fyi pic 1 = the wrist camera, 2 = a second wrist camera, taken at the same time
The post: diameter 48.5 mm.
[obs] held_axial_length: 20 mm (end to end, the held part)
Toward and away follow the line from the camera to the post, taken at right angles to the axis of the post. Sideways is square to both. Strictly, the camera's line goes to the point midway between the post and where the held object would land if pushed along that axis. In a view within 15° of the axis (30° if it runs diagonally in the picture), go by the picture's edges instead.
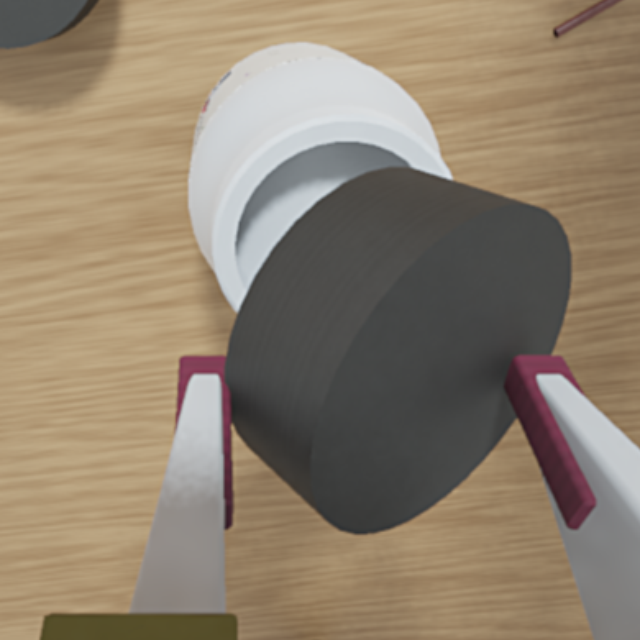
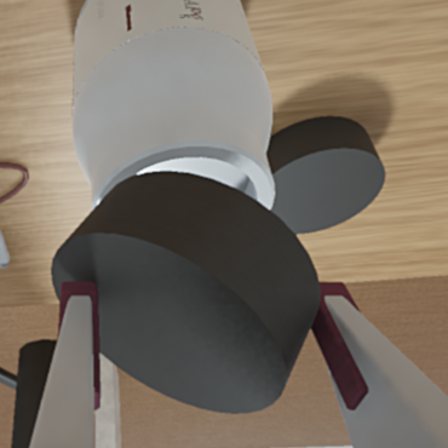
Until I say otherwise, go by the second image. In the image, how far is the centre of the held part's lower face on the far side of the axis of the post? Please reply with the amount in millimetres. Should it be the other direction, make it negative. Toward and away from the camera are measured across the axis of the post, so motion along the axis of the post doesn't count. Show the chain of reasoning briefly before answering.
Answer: The second image: leading end at (195, 269), post at (181, 213)
The first image: leading end at (355, 328), post at (336, 246)
Let g be the gap along the axis, d the offset away from the second image's camera, and s the offset to the right in the second image
s ≈ 1.6 mm
In the second image it looks 13.2 mm out along the axis: 0.76 g + 0.65 d - 0.01 s = 13.2
In the first image it looks 13.9 mm out along the axis: 0.39 g - 0.9 d - 0.21 s = 13.9
Solving: g = 22.6 mm, d = -6.0 mm
Answer: -6.0

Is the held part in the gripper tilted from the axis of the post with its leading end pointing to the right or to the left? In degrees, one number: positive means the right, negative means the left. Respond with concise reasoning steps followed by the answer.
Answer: Leading end at (195, 269)
20 mm back along its center line: (155, 332)
If it were straight, that would be at (208, 347)
The difference has a component of 49.9 px to the left
At about 4.8 px/mm, that's 49.9 / 4.8 = 10.4 mm
Its tail end leans asin(10.4 / 20) = 31° that way, so its leading end points to the right
Answer: 31

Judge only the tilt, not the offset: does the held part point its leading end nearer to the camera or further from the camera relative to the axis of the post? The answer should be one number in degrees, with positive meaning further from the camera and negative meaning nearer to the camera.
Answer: 12
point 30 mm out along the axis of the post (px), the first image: (369, 315)
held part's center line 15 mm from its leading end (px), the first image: (424, 369)
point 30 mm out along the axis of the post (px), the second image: (194, 310)
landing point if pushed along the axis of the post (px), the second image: (185, 197)
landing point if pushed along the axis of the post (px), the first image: (333, 276)
